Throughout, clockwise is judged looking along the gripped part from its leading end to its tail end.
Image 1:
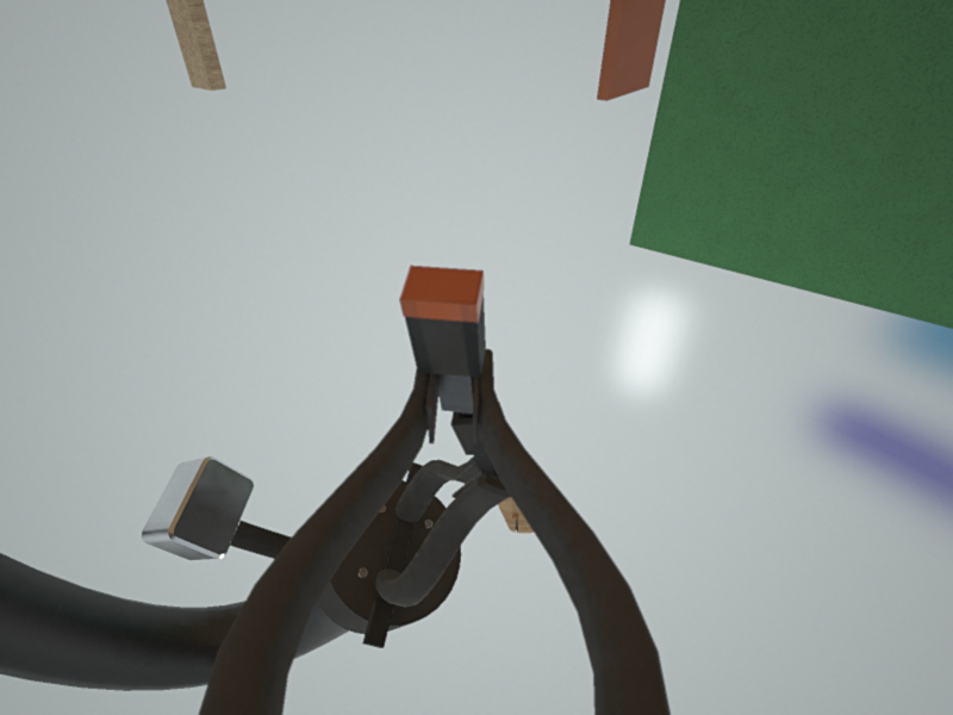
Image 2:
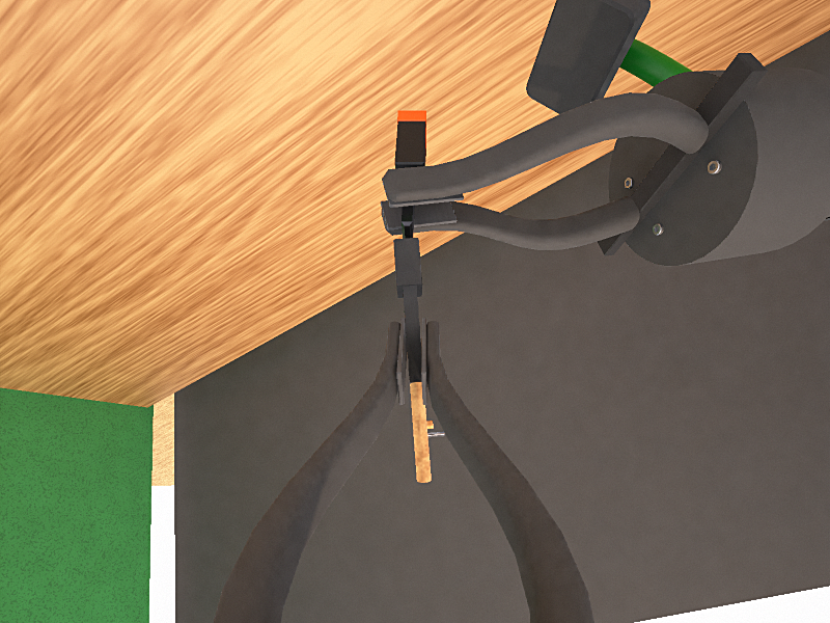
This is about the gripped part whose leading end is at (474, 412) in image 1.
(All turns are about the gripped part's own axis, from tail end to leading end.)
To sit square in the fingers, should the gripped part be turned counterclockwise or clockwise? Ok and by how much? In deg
2.6° clockwise
